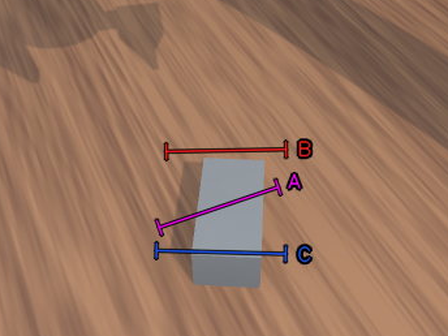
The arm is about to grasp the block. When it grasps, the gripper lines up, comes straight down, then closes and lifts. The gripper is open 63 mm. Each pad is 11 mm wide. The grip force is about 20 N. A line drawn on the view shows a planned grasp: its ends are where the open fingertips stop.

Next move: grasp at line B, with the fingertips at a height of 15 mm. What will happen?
The fingers miss it, and close on air.
